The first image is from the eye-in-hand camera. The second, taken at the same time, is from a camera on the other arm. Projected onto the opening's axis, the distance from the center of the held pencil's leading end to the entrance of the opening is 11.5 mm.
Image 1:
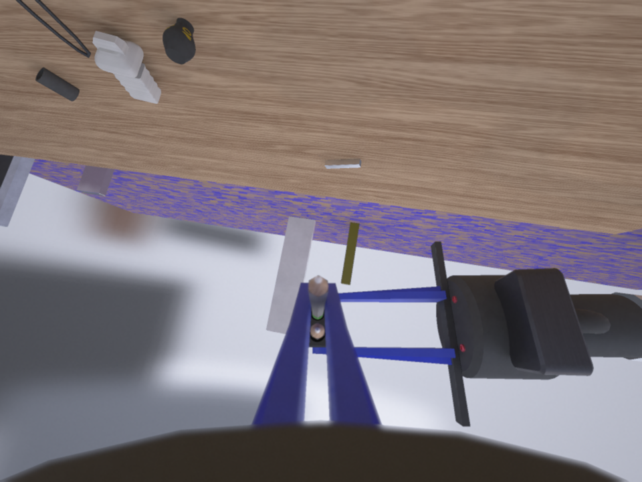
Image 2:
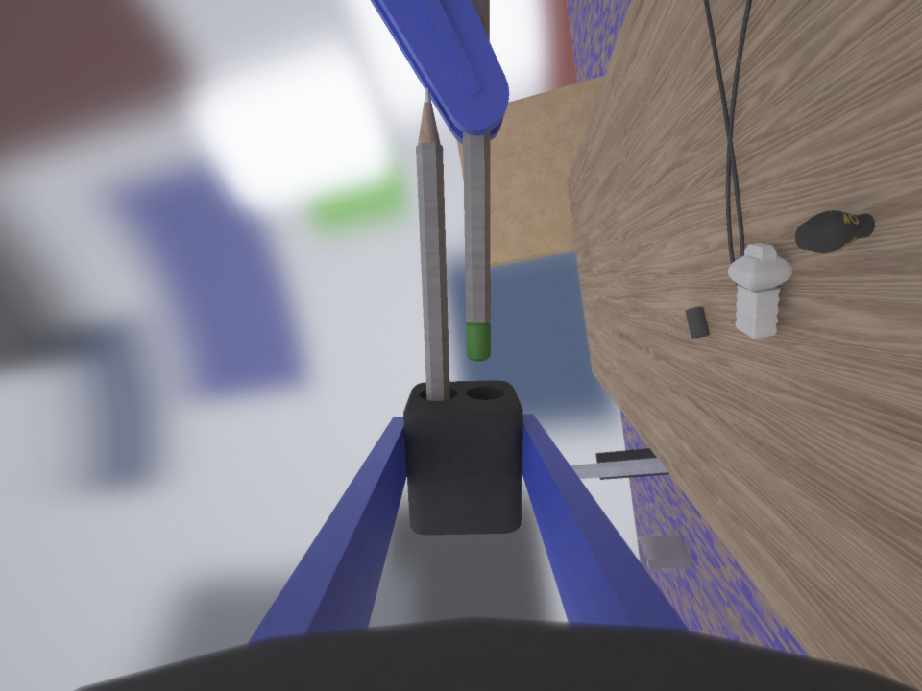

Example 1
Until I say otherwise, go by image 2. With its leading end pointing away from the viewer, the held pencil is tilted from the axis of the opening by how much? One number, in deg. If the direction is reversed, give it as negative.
0
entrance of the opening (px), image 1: [317, 312]
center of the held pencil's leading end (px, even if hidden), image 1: [317, 313]
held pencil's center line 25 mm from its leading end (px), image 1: [317, 310]
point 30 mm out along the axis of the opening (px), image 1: [317, 307]
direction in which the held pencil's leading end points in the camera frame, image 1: [-0.01, 0.35, 0.94]
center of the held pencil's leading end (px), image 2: [478, 359]
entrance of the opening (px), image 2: [485, 392]
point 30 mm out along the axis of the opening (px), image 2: [484, 300]
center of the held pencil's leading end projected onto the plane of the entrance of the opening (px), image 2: [479, 393]
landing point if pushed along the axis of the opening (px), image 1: [317, 314]
